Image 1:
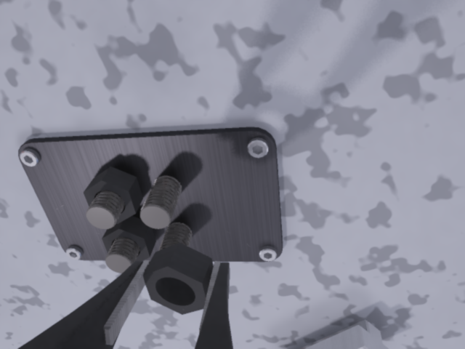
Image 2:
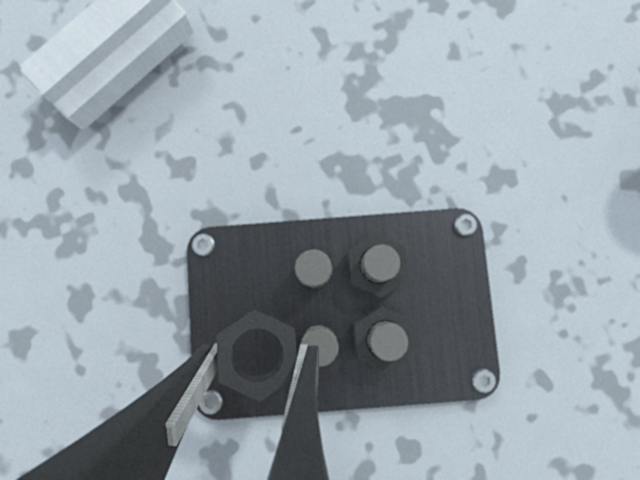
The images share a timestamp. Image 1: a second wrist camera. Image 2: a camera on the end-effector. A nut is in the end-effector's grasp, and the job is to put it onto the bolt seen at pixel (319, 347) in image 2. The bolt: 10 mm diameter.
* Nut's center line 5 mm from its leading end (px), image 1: (180,281)
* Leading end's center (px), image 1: (186,266)

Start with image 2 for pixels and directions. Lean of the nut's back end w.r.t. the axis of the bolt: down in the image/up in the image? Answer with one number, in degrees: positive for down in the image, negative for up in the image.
-1
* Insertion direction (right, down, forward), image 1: [0.13, -0.56, 0.82]
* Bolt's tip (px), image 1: (154,217)
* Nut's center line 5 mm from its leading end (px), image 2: (257,353)

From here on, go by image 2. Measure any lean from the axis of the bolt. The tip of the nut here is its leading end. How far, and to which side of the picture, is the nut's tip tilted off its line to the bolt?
7° to the left

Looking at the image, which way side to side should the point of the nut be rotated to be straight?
Right
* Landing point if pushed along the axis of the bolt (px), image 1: (199,222)

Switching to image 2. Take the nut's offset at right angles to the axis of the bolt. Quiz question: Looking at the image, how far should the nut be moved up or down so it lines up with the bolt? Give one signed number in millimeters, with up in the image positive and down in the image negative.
-1.0 mm
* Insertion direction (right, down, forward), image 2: [0.00, 0.13, 0.99]
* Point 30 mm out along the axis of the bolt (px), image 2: (320,363)
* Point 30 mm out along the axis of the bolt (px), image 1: (120,296)
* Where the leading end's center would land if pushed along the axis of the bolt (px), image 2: (265,343)
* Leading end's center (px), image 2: (257,351)
